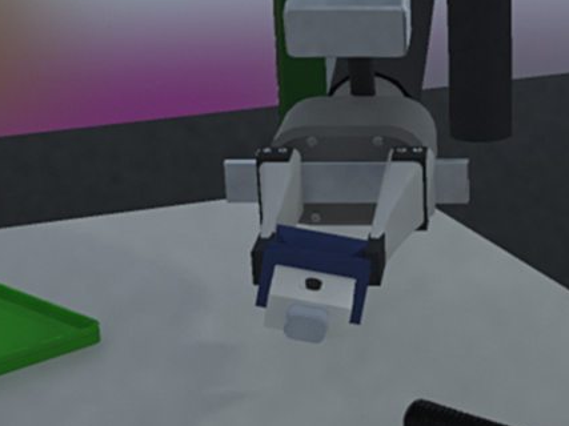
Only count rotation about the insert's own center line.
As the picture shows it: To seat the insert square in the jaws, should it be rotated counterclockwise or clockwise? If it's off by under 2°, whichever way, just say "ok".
counterclockwise
